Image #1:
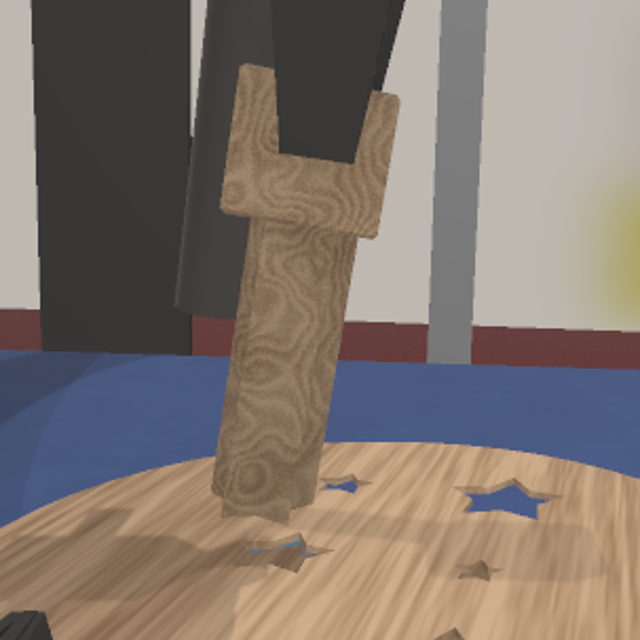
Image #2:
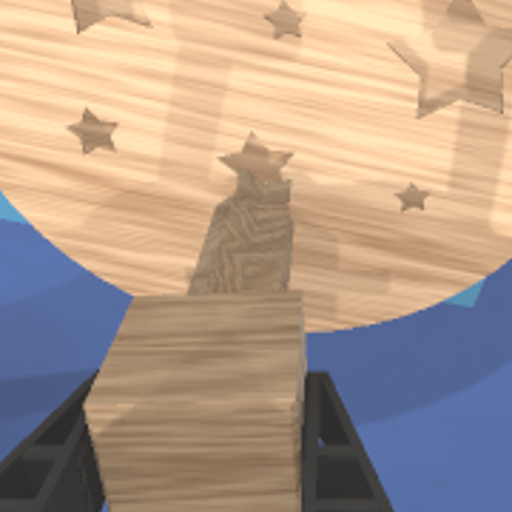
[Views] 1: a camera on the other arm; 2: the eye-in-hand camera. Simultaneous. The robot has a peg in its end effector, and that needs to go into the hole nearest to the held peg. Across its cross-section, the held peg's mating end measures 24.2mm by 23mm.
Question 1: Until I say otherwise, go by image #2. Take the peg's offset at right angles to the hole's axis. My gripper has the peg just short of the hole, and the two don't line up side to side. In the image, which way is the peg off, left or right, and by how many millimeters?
Right, 2.9 mm
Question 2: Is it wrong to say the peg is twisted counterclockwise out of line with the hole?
No
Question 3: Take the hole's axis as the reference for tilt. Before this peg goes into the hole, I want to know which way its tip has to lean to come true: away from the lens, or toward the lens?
Toward the lens
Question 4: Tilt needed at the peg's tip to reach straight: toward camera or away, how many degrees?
Toward, 8°
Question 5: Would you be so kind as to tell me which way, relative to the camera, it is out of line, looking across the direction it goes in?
Away from the camera
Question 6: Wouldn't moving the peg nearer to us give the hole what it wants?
Yes
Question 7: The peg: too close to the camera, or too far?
Too far
